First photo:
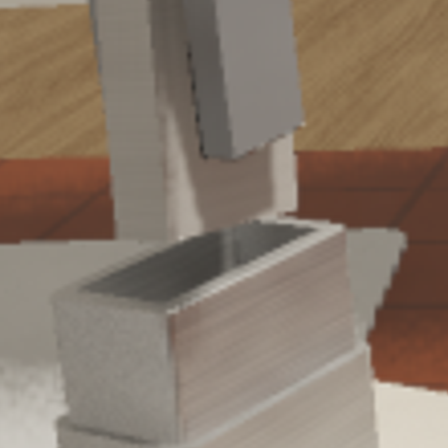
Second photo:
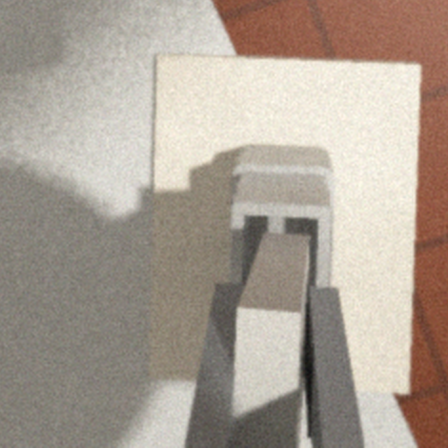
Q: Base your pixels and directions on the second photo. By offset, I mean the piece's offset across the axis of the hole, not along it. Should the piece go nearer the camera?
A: No

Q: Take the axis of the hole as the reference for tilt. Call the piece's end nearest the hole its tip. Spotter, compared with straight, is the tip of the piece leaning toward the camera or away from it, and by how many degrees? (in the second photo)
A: Away from the camera, 7°

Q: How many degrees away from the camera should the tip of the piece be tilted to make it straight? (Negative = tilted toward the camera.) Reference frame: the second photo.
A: -7°

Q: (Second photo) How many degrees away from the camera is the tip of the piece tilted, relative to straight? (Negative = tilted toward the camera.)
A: 7°

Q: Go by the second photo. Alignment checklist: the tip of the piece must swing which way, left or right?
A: left

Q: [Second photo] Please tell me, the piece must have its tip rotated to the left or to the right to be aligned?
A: To the left.

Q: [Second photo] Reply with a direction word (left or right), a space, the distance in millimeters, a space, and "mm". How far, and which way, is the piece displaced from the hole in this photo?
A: right 1 mm
